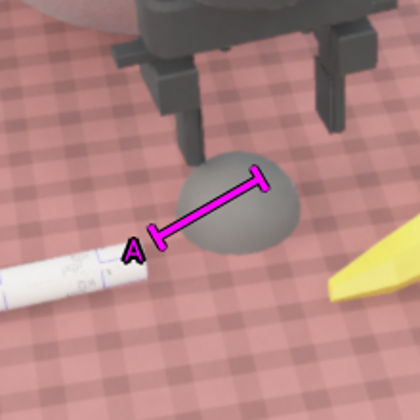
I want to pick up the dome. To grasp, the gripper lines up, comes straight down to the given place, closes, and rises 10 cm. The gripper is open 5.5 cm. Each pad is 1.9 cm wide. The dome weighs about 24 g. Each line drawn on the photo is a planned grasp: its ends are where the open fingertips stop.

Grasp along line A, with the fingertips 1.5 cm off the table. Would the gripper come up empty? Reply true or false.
true
